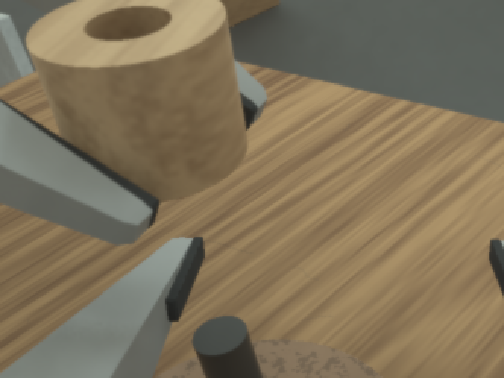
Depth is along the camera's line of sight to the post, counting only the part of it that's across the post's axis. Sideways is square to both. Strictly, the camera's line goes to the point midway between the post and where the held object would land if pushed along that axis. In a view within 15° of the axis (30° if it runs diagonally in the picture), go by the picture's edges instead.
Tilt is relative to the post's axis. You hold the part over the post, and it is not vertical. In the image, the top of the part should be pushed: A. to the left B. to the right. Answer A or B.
A
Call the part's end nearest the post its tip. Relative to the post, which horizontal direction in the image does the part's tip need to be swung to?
Right
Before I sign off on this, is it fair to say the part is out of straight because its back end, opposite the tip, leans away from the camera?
No
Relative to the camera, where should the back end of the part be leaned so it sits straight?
Away from the camera
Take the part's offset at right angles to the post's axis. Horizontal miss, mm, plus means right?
1.1 mm
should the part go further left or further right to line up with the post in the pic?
further left
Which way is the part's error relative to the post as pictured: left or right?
Right
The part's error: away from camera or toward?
Away from the camera.
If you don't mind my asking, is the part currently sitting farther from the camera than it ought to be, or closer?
farther
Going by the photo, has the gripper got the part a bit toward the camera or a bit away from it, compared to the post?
A bit away from the camera, 2.8 mm.
